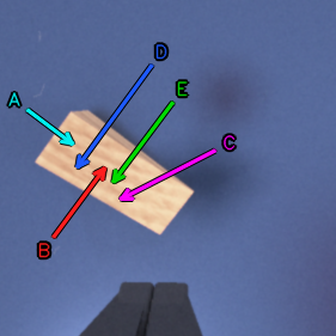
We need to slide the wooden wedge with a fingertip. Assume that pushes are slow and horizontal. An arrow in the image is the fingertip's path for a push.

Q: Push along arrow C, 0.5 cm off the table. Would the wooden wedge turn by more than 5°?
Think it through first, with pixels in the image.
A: The push goes from [214, 150] to [121, 198].
In the image, it goes mostly left.
The center of mass is at [106, 164].
The push's line passes below the center of mass.
Pushing left, below the center of mass, turns it clockwise.
Answer: Yes.
